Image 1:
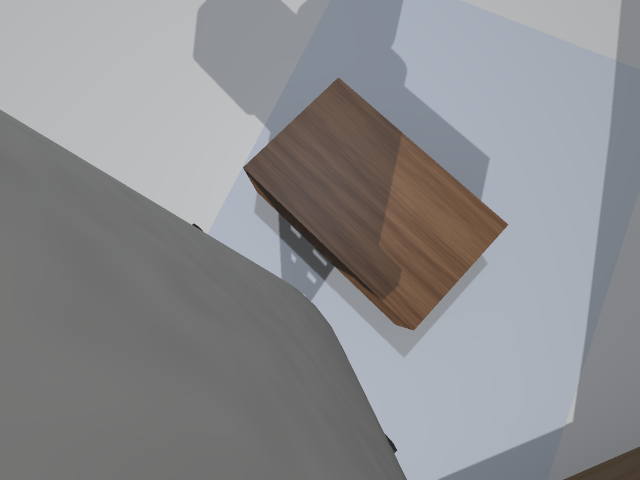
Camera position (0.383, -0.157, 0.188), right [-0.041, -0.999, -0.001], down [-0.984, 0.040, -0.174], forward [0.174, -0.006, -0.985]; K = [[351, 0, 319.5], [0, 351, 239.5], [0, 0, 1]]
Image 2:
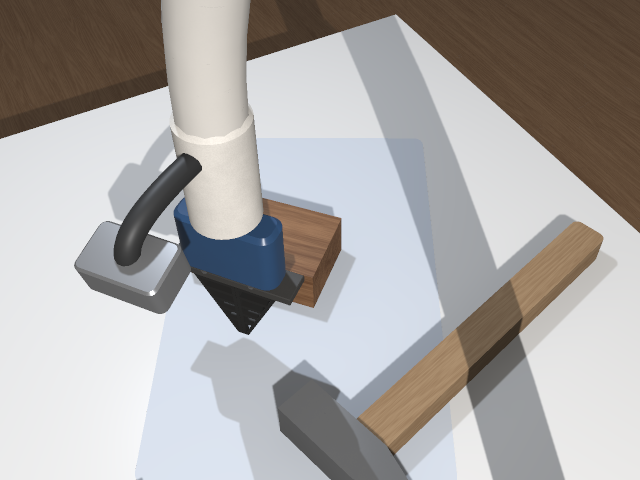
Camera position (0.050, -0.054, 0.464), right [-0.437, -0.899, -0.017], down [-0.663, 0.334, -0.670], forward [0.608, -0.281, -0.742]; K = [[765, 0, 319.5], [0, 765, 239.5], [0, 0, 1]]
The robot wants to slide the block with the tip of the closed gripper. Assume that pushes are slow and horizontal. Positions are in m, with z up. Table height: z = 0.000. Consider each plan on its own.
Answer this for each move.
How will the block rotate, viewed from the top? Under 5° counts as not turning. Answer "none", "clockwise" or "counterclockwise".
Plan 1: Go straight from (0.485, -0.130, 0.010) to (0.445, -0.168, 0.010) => none
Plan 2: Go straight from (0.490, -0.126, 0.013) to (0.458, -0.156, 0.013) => none
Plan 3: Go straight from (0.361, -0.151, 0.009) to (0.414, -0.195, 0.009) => counterclockwise
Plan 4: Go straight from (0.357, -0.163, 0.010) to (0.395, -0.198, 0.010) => counterclockwise
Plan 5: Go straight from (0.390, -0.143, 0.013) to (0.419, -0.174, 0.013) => none
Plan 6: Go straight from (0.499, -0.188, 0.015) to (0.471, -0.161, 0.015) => counterclockwise
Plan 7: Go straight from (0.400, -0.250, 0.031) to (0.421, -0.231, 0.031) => counterclockwise
